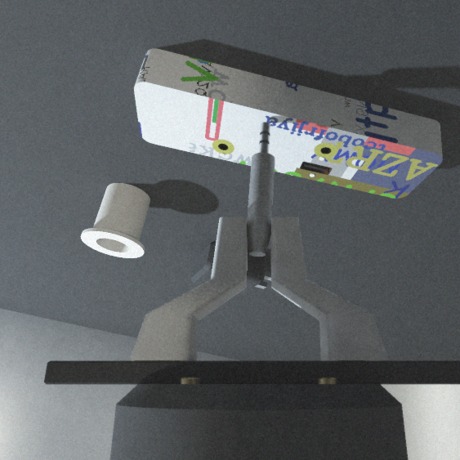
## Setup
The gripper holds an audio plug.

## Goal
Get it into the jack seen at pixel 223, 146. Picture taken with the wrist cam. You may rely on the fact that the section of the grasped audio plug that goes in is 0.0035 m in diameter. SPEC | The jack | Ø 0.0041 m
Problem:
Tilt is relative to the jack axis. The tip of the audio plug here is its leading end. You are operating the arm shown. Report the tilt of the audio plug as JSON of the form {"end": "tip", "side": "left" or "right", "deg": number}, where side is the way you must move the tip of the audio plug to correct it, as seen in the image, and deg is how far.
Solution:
{"end": "tip", "side": "right", "deg": 5}
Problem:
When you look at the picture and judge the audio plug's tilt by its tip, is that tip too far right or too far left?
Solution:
The tip is too far left.
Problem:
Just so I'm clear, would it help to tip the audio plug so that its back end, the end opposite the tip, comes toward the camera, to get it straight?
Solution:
Yes
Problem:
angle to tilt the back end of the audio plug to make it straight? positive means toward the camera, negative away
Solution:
+6°
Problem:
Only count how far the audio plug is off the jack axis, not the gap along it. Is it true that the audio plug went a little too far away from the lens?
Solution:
No
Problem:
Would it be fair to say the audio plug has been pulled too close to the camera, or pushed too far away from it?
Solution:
pulled
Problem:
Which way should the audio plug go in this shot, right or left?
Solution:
It should go left.
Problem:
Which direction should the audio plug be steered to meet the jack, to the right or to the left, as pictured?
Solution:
It should be steered to the left.
